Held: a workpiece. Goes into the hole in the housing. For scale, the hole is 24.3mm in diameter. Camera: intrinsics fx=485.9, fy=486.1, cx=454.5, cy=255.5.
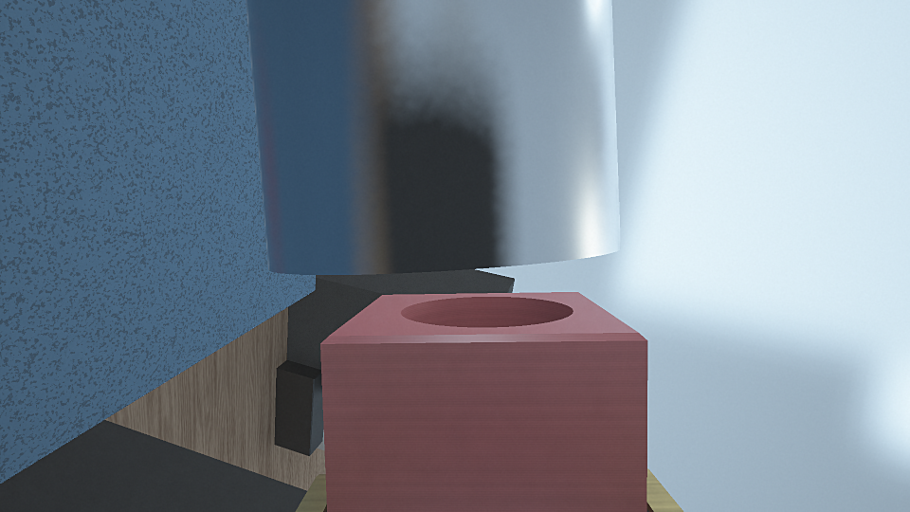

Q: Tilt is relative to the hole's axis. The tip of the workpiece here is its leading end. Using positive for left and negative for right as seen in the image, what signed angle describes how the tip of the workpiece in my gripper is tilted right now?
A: -2°

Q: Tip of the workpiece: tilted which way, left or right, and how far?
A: 2° to the right

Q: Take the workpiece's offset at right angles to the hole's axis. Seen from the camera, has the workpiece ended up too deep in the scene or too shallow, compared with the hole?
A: Too shallow

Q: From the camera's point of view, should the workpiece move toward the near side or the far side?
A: Toward the far side.

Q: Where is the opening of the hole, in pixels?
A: (486, 309)

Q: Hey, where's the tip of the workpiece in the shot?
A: (445, 255)

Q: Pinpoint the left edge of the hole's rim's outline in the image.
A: (401, 310)

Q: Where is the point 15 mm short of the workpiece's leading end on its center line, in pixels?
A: (432, 42)

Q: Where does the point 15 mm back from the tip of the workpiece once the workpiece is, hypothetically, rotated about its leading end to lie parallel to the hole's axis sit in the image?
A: (440, 41)

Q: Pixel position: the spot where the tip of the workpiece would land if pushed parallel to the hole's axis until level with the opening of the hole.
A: (448, 391)
